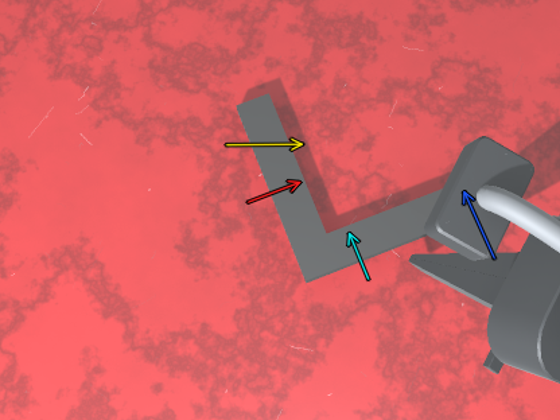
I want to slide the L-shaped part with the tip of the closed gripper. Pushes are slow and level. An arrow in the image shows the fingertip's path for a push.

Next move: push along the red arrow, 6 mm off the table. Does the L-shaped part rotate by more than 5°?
Yes.

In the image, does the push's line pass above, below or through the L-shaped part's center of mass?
Above it

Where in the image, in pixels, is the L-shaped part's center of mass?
(335, 203)

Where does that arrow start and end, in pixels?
From (247, 202) to (299, 182)
